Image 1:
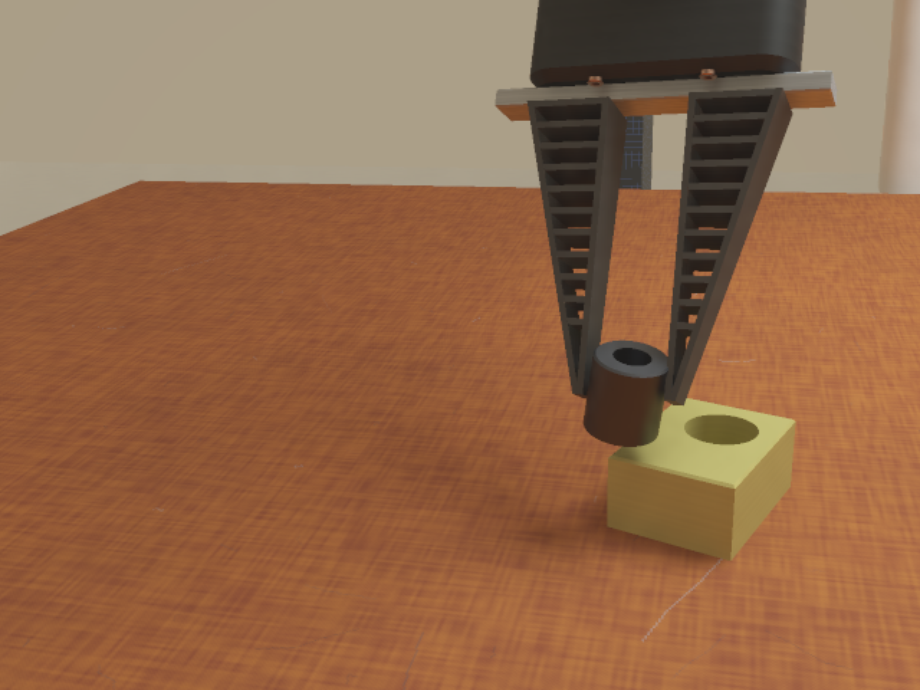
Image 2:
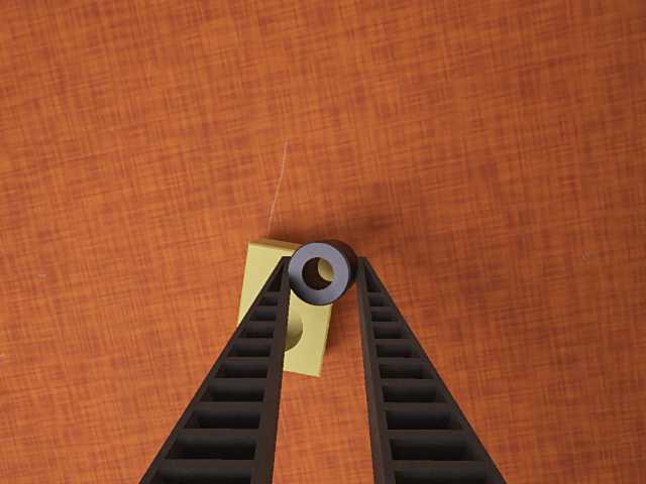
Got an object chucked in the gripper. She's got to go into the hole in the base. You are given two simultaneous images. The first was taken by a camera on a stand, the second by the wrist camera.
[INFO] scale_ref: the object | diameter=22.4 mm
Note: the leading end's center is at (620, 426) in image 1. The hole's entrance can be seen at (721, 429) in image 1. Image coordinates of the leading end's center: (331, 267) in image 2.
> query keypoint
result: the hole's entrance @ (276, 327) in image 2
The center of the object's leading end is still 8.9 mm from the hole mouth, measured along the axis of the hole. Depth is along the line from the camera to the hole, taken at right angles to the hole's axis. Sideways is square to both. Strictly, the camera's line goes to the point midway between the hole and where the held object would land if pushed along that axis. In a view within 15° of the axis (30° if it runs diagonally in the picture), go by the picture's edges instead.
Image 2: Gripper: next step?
Swing the object's rear end 9° right, pivoting on its leading end. Move the object 9 mm left and 36 mm to the far side. Then guide it straight in.
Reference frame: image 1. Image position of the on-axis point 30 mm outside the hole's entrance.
(726, 338)
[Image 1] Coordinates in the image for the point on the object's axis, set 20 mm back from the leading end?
(630, 367)
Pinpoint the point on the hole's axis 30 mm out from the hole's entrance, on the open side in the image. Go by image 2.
(260, 353)
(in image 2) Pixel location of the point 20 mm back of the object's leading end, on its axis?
(319, 272)
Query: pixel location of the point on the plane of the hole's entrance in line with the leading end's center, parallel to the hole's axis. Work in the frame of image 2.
(332, 263)
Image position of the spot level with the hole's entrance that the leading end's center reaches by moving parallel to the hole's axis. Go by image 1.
(620, 453)
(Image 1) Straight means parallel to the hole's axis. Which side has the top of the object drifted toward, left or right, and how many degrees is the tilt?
Right, 7°
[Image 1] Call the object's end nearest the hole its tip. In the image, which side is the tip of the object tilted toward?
Left
